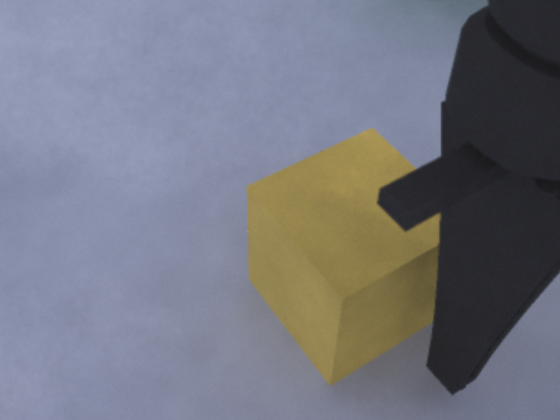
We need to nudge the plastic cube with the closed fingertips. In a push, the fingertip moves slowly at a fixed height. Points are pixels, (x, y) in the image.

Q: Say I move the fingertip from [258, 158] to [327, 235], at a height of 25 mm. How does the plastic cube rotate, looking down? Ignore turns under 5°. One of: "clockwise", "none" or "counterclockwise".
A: none
